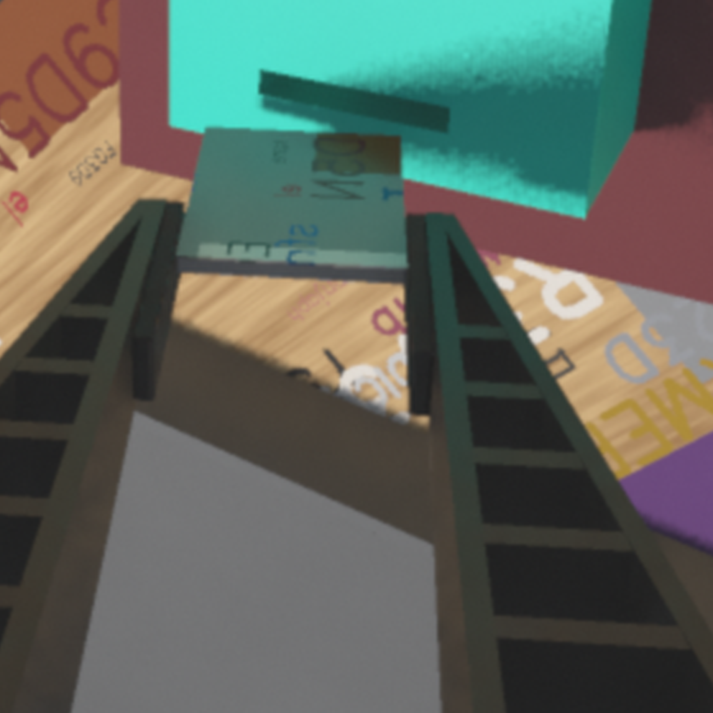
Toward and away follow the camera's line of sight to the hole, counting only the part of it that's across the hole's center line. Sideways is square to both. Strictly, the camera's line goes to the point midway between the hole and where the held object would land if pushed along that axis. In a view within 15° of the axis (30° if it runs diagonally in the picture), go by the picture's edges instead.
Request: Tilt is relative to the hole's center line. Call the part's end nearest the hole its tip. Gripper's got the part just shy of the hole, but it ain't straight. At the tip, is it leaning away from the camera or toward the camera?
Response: Away
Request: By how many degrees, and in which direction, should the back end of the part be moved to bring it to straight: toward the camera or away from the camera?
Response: 13.1°, away from the camera
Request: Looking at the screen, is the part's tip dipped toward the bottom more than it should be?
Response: No
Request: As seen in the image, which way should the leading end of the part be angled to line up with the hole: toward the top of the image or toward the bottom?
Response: bottom
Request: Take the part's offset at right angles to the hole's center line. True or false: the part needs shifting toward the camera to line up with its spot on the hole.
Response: True
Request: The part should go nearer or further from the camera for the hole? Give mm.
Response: Nearer, 5.2 mm.
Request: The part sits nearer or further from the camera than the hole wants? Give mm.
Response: Further, 5.2 mm.
